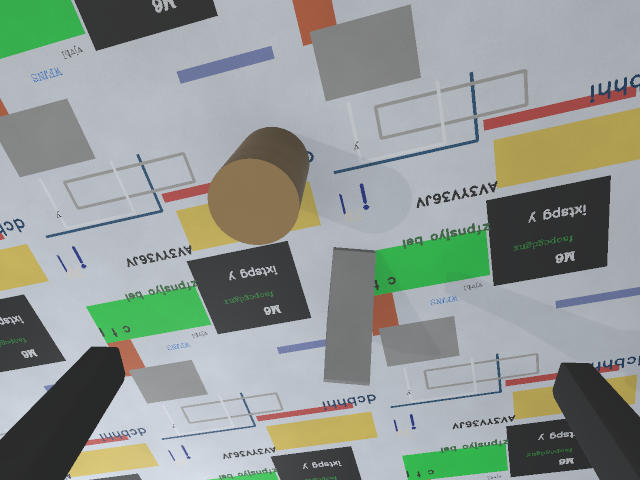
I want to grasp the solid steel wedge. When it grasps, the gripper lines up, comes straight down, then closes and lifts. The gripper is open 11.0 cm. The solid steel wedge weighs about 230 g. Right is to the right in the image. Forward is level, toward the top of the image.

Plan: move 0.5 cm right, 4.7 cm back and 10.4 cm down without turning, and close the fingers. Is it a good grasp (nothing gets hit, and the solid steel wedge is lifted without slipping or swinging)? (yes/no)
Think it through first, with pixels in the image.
Open fingertips: (240, 293) and (455, 299)
Their height above the table: 2.0 cm
Way in: clear.
The fingers overlap it by 0.5 cm from their tips.
Width at the pads: 2.2 cm
Once gripped, the pads press on it head-on.
Weight: about 230 g
Center of mass: (349, 316), 1.1 cm horizontally from the middle of where it's gripped
The pads can hold that.
Answer: yes

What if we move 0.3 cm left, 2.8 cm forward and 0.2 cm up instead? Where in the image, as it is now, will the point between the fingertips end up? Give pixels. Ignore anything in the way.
(321, 277)

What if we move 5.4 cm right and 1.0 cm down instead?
(536, 349)

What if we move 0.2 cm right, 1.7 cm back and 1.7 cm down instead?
(343, 371)

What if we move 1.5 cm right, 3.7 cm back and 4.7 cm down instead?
(373, 358)
